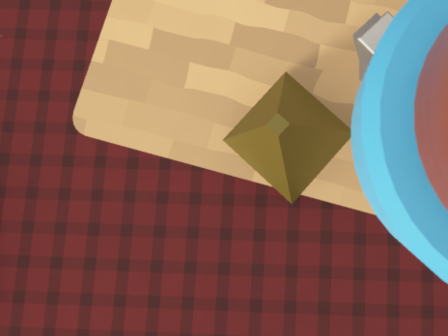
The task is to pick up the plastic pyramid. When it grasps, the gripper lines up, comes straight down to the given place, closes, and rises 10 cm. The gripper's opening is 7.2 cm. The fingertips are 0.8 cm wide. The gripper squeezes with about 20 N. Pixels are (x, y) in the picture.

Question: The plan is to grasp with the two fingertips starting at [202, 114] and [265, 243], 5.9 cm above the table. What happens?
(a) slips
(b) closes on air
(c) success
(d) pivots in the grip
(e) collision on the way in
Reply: b
